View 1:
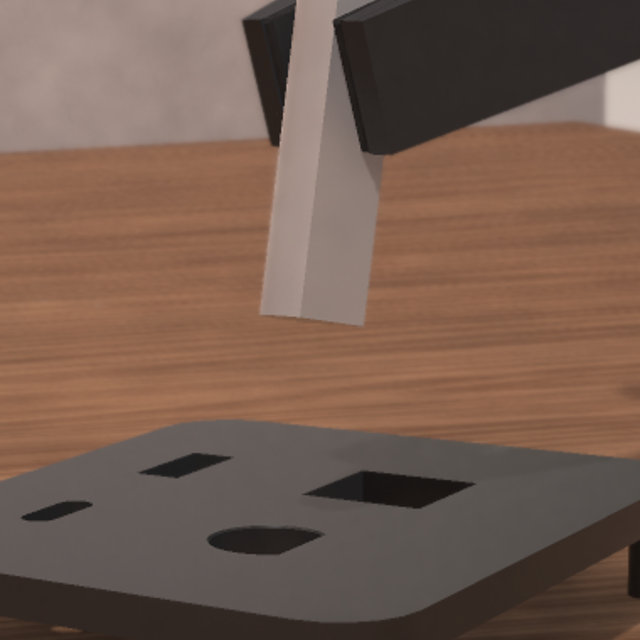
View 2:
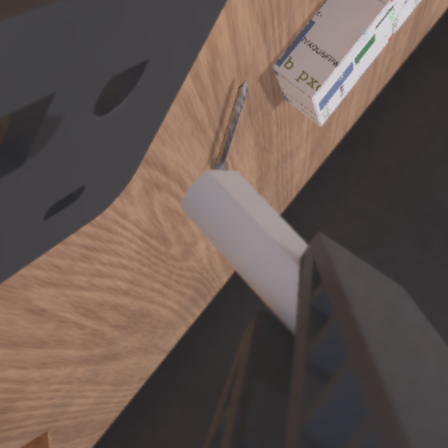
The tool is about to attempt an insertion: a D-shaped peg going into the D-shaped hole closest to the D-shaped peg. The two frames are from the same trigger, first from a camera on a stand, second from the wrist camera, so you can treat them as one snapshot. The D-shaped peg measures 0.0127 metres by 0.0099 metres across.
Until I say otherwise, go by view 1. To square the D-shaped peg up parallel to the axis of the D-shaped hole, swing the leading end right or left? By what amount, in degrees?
Right, 7 deg

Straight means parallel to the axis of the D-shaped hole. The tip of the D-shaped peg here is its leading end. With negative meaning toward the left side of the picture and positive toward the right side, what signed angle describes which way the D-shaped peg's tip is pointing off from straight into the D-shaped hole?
-7°

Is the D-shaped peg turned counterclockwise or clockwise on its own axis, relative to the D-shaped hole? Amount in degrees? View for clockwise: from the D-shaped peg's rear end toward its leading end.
Clockwise, 20 deg

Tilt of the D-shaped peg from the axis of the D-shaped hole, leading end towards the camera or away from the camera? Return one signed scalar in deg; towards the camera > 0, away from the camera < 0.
12

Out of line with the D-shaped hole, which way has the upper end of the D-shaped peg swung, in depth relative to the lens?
Away from the lens

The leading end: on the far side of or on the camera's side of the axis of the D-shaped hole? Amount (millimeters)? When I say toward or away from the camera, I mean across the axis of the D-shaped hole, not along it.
Far side, 6.7 mm

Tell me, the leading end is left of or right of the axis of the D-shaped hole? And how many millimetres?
Right, 5.3 mm

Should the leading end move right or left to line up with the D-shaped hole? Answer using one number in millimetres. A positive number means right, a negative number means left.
-5.3
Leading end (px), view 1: (311, 320)
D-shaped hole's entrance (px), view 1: (268, 539)
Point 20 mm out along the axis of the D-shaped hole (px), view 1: (267, 378)
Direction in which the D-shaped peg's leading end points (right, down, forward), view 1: [-0.11, 0.99, 0.03]
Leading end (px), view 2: (210, 185)
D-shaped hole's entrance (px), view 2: (122, 86)
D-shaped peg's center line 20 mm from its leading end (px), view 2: (287, 269)
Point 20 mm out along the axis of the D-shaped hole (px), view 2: (205, 152)
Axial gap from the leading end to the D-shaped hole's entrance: 25.9 mm
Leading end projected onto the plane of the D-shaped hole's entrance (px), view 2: (96, 95)
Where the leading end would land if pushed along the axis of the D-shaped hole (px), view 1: (312, 526)
